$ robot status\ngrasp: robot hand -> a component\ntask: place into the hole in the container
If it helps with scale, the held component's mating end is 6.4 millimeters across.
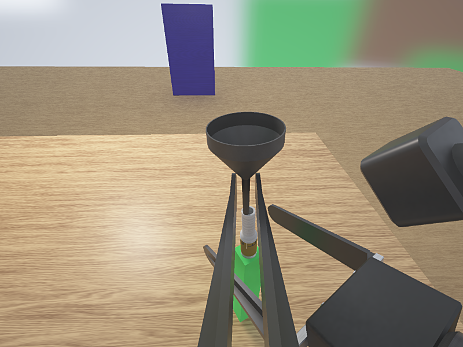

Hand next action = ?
Swing the component's rear end 3° to the near side, pivoting on its tip. Move the component 2 mm right and 3 mm to the far side. Then slide it straight in.
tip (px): [246, 212]
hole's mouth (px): [248, 210]
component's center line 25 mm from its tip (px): [245, 189]
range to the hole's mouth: 19.5 cm
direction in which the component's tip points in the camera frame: [0.04, 0.81, 0.59]
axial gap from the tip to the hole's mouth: 0 mm
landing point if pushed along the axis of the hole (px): [246, 213]
